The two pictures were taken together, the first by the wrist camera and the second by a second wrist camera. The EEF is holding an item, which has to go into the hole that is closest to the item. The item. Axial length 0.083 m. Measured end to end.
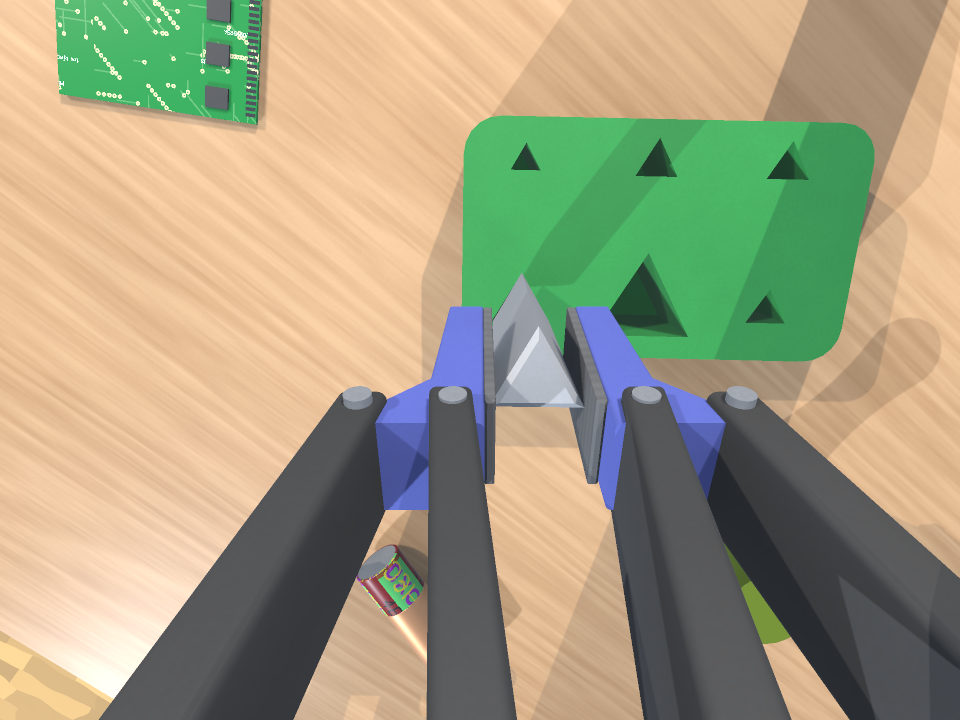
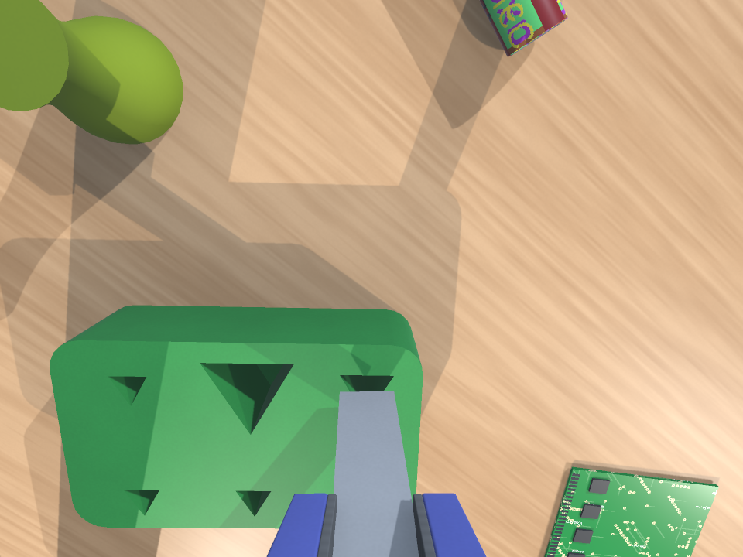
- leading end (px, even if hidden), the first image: (521, 304)
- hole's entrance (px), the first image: (520, 306)
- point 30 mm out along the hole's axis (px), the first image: (525, 326)
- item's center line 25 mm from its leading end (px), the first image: (524, 320)
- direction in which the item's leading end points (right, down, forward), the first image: [0.03, -0.26, 0.96]
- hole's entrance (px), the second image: (366, 389)
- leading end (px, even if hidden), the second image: (366, 403)
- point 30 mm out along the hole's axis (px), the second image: (367, 442)
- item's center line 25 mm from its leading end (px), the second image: (369, 451)
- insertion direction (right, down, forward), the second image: [-0.02, -0.26, 0.97]
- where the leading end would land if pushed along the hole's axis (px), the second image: (366, 394)
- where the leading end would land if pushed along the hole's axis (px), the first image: (519, 301)
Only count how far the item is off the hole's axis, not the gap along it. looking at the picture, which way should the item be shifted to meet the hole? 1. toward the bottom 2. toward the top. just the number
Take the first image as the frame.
1
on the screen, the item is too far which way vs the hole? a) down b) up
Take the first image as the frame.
b
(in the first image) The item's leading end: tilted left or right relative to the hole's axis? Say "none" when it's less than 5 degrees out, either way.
none
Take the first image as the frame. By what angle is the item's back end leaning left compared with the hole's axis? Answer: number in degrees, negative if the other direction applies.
1
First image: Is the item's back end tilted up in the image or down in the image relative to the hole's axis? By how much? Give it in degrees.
1 degree up
